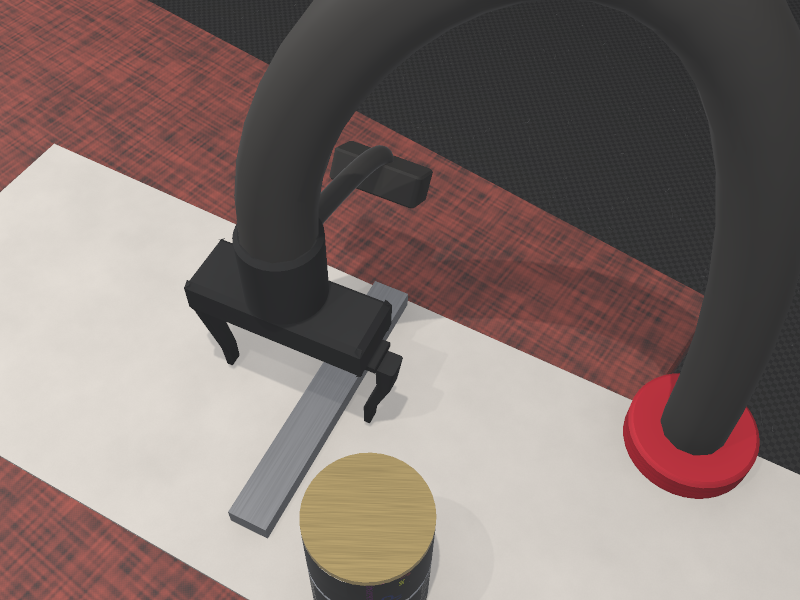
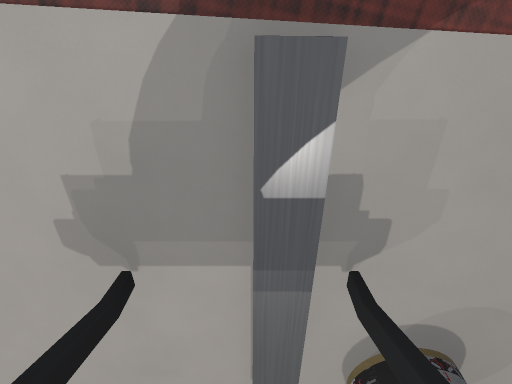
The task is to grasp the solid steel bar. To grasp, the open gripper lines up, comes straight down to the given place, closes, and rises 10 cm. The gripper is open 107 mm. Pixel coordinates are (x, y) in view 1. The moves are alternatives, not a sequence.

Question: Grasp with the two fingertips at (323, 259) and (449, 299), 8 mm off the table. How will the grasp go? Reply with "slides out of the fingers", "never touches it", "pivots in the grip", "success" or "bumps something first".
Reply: never touches it

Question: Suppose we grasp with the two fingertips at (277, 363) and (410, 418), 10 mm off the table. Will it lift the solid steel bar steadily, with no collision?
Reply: Yes.

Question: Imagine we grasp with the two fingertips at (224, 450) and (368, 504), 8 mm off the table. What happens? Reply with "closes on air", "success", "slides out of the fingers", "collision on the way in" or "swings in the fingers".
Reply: collision on the way in

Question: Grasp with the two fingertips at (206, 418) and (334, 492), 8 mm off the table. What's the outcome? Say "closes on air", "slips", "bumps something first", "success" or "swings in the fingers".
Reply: swings in the fingers

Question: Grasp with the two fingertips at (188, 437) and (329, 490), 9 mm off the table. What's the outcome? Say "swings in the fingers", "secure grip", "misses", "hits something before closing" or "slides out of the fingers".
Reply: swings in the fingers

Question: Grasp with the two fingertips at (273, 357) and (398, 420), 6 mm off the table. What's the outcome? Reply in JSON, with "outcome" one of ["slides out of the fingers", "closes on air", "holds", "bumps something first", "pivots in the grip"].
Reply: {"outcome": "holds"}

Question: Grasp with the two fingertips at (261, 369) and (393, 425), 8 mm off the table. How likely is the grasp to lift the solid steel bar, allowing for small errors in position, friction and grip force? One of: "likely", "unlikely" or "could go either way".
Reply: likely

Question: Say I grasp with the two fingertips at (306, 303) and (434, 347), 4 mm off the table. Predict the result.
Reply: It swings in the fingers, since they grip too far from its center of mass.
